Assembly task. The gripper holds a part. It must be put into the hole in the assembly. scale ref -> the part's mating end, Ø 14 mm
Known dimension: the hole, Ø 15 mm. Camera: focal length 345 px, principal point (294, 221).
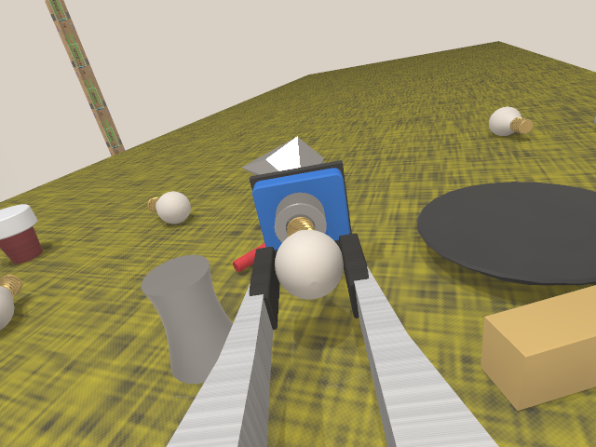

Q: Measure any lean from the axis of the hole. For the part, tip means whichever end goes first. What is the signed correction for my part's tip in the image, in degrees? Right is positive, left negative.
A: 6.6°
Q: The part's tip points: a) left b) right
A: a
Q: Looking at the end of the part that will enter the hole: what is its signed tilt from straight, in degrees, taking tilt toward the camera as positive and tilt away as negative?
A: 2.3°
